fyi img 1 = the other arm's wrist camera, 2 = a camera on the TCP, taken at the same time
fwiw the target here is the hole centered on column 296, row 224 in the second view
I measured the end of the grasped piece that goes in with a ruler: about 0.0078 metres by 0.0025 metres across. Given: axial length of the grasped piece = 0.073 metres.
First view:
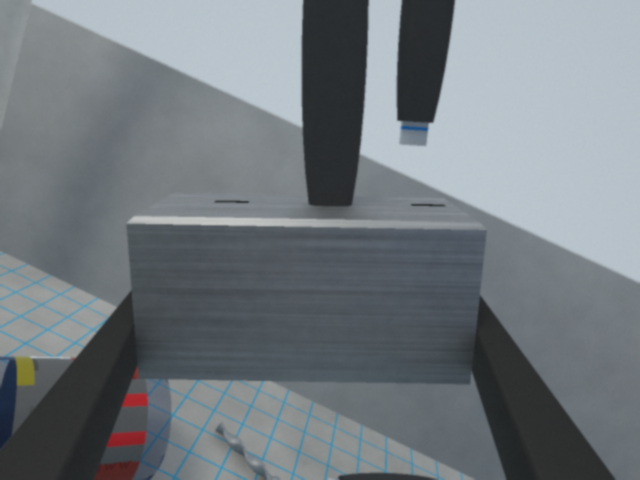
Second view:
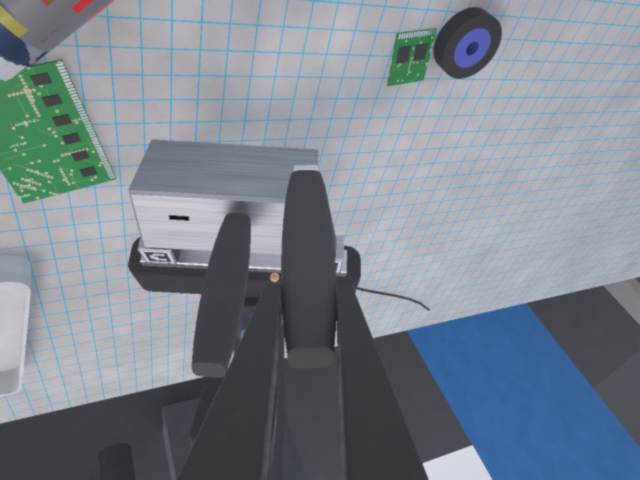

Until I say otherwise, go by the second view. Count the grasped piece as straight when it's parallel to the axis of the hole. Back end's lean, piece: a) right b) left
a

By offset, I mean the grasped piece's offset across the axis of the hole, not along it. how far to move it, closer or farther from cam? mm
farther, 36.2 mm

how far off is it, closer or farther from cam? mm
closer, 36.2 mm

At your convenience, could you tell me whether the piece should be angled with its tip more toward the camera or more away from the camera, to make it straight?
Toward
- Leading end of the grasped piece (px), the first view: (412, 145)
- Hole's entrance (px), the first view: (428, 205)
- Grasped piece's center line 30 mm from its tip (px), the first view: (423, 39)
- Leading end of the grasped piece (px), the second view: (305, 168)
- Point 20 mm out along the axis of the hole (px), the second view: (293, 261)
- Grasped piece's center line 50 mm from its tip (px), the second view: (308, 280)
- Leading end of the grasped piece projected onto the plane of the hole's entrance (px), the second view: (306, 148)
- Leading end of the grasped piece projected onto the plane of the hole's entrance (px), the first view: (410, 183)

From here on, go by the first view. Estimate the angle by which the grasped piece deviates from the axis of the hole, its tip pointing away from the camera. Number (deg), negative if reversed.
-2

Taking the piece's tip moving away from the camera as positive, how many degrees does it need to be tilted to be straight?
2°
